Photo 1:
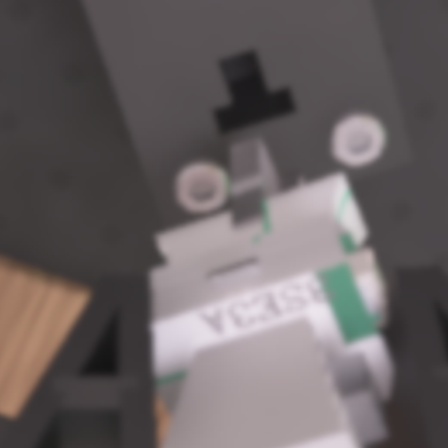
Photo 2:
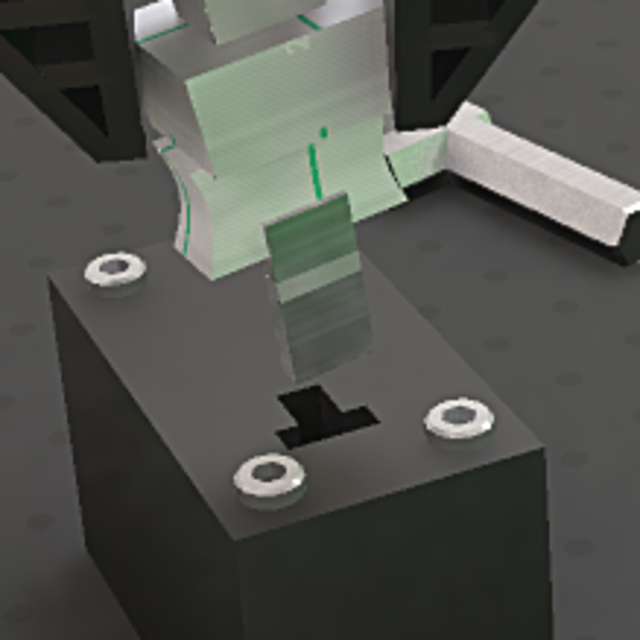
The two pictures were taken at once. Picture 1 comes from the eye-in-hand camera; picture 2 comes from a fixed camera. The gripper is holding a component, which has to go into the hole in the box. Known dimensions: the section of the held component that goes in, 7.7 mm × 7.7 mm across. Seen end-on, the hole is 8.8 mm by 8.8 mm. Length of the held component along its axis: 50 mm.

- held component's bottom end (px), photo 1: [258, 169]
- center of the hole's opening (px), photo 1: [247, 89]
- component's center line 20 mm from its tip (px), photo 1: [263, 279]
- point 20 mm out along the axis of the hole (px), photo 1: [269, 179]
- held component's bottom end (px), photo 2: [315, 349]
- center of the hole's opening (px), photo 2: [315, 412]
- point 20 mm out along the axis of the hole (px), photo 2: [297, 215]
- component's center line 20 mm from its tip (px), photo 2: [276, 147]
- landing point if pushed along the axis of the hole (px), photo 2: [323, 441]
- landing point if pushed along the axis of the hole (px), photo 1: [248, 128]

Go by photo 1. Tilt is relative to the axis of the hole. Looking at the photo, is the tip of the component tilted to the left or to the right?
To the right.

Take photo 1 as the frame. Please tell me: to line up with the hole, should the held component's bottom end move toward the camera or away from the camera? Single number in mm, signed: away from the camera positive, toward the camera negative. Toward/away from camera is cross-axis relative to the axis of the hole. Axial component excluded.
-5

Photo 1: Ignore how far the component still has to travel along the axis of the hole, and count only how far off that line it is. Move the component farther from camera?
No
